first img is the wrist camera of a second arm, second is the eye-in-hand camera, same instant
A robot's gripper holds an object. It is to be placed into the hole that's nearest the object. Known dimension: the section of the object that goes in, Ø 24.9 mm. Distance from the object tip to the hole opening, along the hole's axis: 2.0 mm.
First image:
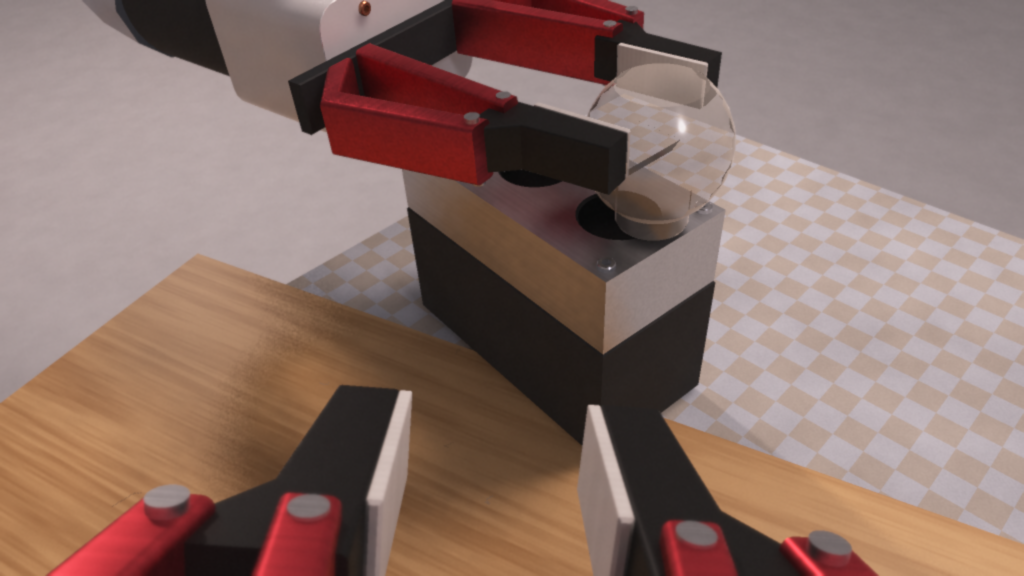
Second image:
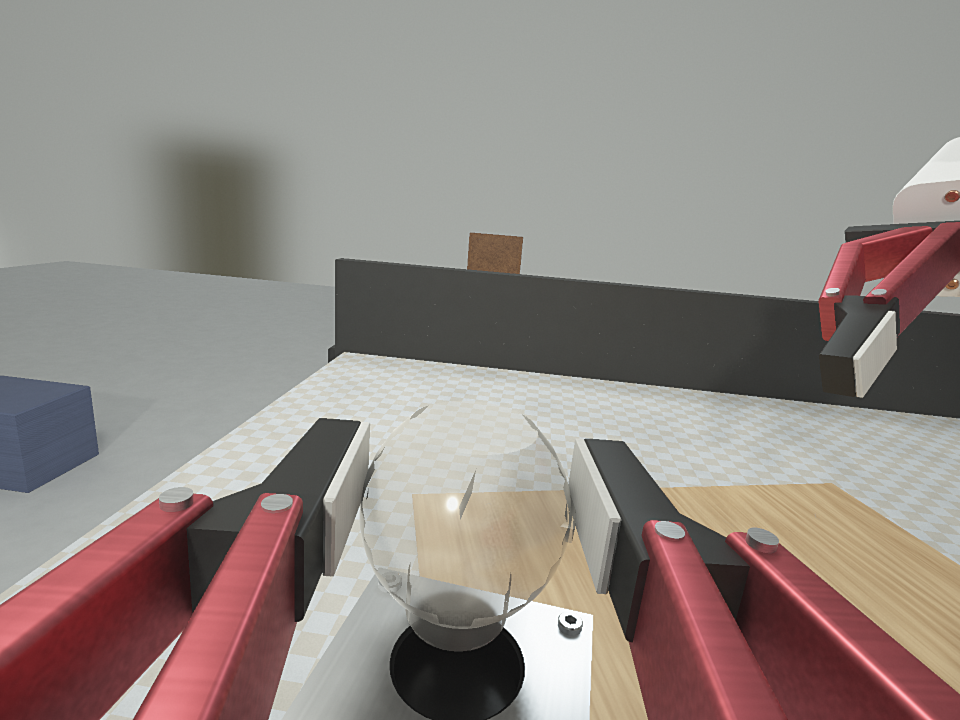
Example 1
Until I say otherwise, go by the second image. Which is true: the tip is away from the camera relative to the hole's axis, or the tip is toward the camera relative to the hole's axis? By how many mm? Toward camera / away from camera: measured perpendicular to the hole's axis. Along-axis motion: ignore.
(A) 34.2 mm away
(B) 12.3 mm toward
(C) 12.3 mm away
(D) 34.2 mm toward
C

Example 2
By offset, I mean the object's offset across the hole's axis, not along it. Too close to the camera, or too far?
Too far.

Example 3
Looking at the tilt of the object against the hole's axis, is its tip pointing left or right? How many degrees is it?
left, 1°
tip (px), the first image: [651, 219]
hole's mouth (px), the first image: [618, 214]
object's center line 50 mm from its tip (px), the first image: [661, 84]
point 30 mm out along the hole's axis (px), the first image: [622, 138]
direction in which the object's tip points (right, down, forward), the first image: [0.06, 0.75, 0.66]
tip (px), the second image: [456, 612]
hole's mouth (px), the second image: [457, 660]
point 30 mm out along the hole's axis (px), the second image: [466, 545]
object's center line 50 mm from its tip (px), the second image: [474, 424]
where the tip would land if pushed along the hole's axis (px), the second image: [455, 618]
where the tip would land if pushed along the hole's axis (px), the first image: [650, 224]

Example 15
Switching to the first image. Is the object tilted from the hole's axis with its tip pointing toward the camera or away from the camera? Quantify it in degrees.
away, 1°

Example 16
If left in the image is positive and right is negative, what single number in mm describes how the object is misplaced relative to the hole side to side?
-11.4 mm

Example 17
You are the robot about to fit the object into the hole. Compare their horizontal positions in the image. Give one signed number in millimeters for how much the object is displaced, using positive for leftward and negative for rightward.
-11.4 mm

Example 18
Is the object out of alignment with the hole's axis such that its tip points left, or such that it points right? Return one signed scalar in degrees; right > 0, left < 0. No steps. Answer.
1

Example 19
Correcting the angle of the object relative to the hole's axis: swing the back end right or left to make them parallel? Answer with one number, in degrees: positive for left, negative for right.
-1
